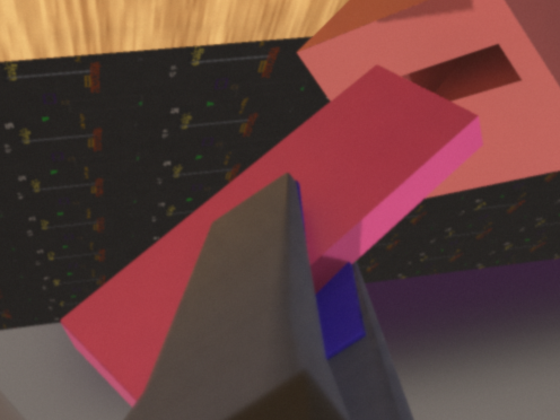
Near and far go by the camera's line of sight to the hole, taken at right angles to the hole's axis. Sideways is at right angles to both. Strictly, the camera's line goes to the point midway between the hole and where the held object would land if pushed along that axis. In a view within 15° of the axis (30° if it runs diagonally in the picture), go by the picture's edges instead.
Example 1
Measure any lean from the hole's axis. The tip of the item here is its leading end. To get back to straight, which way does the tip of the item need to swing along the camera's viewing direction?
Away from the camera
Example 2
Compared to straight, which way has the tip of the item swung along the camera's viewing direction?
Toward the camera
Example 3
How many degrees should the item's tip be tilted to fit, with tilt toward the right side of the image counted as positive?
-9°
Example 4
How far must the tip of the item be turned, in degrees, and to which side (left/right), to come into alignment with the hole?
9 degrees, left
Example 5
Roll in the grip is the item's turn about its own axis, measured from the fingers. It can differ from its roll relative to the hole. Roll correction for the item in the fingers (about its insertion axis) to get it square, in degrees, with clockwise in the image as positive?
-30°
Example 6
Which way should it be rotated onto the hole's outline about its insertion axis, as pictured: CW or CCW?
CCW
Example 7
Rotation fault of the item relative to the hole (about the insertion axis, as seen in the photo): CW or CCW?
CW
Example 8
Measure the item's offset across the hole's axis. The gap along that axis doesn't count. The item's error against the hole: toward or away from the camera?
Toward
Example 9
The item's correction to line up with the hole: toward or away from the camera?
Away
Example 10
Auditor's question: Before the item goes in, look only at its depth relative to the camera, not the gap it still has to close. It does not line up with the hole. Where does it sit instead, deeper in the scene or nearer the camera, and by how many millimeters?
Nearer the camera, 2 mm
